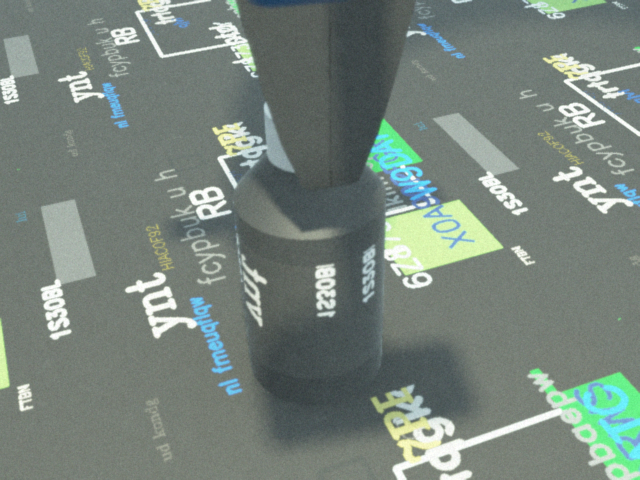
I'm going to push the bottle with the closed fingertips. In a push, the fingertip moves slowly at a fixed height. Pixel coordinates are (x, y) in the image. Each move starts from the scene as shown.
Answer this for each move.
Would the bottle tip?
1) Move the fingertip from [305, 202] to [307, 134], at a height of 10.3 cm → Yes.
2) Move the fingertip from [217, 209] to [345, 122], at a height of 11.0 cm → Yes.
